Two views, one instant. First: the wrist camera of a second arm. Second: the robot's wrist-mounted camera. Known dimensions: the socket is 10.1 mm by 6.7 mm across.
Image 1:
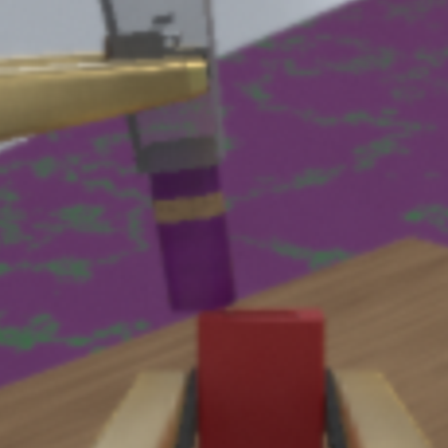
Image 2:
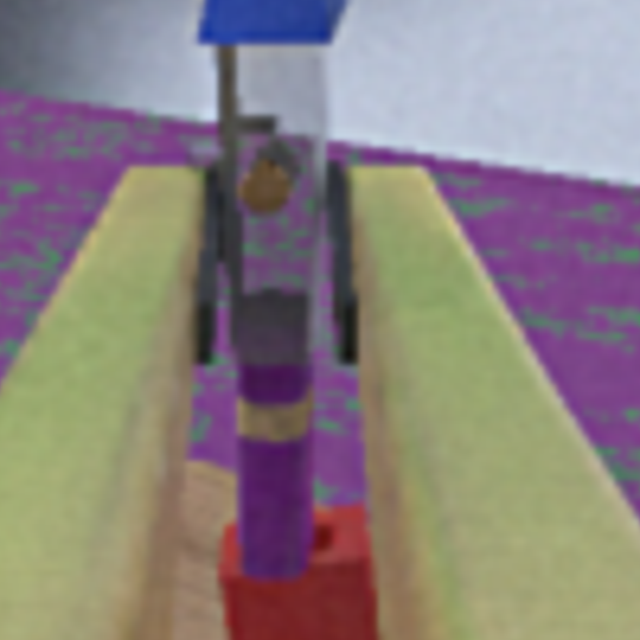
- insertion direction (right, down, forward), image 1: [0.00, 1.00, 0.10]
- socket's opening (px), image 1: (261, 313)
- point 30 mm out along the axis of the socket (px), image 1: (261, 78)
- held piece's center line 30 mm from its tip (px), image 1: (168, 74)
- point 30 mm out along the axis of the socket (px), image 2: (239, 194)
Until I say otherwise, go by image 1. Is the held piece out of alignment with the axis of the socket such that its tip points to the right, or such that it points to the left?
right
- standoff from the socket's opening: 0.9 mm
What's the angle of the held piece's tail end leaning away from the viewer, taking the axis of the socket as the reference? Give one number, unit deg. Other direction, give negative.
-9
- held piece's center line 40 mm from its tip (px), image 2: (275, 82)
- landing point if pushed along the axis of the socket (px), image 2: (277, 568)
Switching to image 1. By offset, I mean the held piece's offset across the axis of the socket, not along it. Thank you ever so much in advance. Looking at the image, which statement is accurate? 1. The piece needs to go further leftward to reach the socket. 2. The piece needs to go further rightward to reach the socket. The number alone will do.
2
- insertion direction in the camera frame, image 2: [0.16, 0.99, 0.05]
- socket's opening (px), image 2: (294, 539)
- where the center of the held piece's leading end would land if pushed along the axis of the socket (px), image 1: (204, 312)
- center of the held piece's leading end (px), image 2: (275, 557)
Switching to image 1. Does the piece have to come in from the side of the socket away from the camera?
Yes
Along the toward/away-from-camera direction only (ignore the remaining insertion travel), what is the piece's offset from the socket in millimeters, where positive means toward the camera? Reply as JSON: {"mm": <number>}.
{"mm": -1.5}
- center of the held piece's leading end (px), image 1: (204, 305)
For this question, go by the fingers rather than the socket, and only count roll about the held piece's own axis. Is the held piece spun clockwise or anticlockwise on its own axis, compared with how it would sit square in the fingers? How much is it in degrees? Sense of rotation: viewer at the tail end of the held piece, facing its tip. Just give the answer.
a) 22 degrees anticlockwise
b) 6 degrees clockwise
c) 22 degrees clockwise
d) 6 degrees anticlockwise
b
